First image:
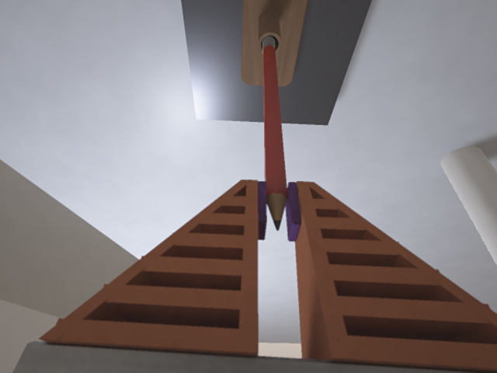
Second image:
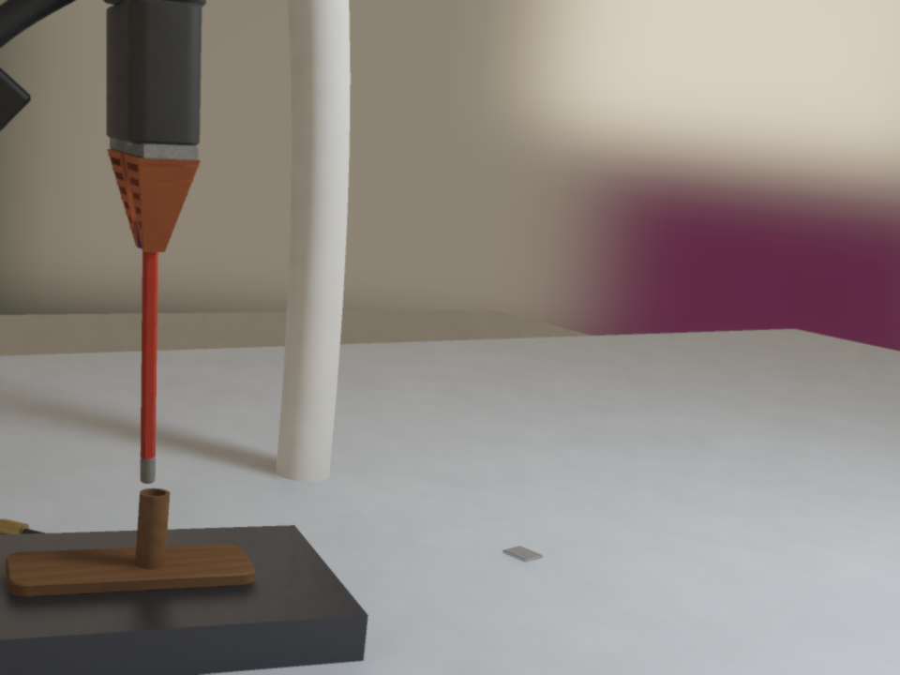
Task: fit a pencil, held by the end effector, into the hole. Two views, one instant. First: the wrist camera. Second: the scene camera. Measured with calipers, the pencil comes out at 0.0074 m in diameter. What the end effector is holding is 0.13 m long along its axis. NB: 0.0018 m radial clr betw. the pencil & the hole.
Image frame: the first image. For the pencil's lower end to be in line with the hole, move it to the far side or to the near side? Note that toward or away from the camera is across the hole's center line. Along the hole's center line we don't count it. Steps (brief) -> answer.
The first image: leading end at (268, 42), hole at (269, 44)
The second image: leading end at (147, 482), hole at (154, 492)
Let g be the gap along the axis, d the offset away from the first image's camera, and s the offset to the right in the first image
s ≈ -0.6 mm
In the first image it looks -1.5 mm out along the axis: 0.41 g + 0.91 d = -1.5
In the second image it looks 5.1 mm out along the axis: 0.95 g + 0.1 d + 0.29 s = 5.1
Solving: g = 6.0 mm, d = -4.4 mm
=> far side

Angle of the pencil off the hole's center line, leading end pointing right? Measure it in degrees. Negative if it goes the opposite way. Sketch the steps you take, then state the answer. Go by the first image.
Leading end at (268, 42)
50 mm back along its center line: (270, 83)
If it were straight, that would be at (270, 89)
The difference has a component of 0.4 px right
At about 2.13 px/mm, that's 0.4 / 2.13 = 0.2 mm
Its rear end leans asin(0.2 / 50) = 0° that way
=> 0

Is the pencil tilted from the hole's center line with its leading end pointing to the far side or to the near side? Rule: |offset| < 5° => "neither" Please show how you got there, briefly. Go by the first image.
If it were straight, the pencil would be seen about 24° from end-on
It's seen about 21° from end-on
Its rear end leans 24 - 21 = 3° to the near side, so its leading end points to the far side
=> neither
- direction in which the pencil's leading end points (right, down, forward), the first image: [0.06, -0.74, 0.67]
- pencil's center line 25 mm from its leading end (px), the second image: (148, 433)
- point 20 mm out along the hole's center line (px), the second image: (157, 454)
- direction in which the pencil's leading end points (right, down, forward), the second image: [-0.06, 0.98, 0.19]
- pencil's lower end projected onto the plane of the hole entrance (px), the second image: (146, 493)
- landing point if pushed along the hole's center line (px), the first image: (268, 37)

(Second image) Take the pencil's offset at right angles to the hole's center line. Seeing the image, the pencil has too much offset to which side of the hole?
The left

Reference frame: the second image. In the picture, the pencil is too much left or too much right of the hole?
Too much left
